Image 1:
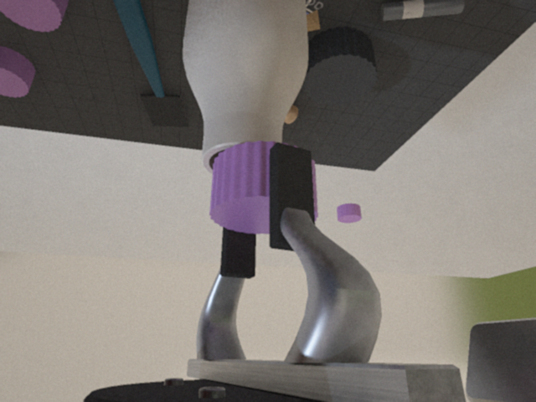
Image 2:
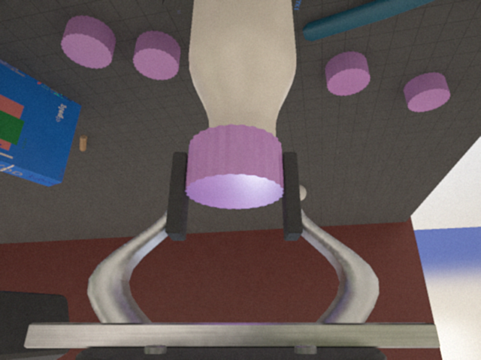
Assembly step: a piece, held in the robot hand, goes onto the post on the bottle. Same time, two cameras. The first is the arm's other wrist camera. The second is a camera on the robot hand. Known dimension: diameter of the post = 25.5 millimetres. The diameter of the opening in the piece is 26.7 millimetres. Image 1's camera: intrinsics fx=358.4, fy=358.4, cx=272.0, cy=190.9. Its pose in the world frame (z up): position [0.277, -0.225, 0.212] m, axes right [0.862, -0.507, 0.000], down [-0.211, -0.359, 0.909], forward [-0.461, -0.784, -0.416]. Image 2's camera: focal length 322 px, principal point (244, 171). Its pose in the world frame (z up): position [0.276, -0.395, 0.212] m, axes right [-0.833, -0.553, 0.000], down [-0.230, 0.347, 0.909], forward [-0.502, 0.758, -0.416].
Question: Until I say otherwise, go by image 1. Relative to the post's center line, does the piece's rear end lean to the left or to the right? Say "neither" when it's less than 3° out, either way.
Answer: neither

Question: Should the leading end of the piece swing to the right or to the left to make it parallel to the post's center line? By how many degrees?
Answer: 0°

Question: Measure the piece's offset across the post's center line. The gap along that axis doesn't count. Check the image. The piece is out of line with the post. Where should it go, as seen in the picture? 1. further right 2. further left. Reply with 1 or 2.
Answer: 2

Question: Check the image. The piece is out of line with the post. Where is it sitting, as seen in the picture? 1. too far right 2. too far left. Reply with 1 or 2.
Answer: 1
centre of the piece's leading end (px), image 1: (264, 168)
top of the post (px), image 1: (242, 165)
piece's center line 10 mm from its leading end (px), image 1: (264, 197)
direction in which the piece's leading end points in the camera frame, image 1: [0.00, -0.91, 0.42]
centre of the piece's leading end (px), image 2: (235, 149)
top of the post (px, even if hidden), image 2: (242, 156)
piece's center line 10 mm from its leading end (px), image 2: (235, 175)
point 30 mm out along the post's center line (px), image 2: (242, 236)
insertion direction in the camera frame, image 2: [0.00, -0.91, 0.42]
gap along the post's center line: 1 mm
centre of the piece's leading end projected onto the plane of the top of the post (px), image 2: (235, 147)
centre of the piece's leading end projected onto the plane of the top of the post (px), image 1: (264, 166)
